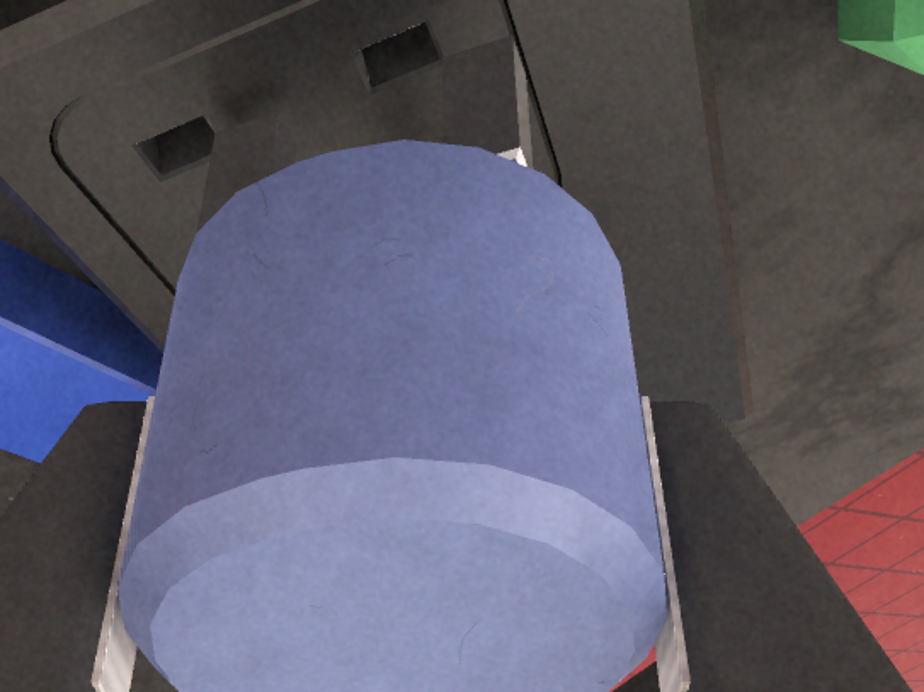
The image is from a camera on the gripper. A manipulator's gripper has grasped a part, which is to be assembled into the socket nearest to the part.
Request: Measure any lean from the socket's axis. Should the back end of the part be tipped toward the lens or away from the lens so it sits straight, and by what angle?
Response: Away from the lens, 11°

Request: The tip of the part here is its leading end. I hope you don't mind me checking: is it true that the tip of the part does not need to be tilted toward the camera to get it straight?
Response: No

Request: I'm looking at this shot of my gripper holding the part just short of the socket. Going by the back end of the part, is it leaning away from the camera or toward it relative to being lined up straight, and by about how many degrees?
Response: Toward the camera, 11°

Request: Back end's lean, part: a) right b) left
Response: b

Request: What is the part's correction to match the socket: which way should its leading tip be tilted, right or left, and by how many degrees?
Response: Left, 11 degrees

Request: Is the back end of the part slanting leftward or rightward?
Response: It slants leftward.

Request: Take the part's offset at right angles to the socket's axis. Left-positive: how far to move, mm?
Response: 7.1 mm

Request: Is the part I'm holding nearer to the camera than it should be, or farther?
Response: It's nearer than it should be.
